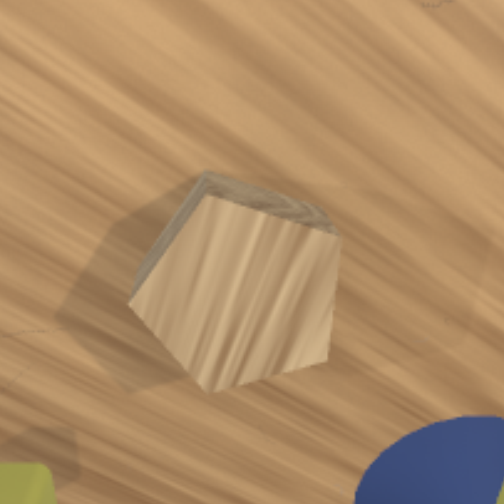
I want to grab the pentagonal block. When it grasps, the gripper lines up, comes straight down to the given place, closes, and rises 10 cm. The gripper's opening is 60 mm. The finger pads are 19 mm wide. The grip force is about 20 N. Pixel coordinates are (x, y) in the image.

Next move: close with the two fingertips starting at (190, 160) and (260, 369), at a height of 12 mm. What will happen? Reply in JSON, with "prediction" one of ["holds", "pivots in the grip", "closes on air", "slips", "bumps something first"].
{"prediction": "holds"}
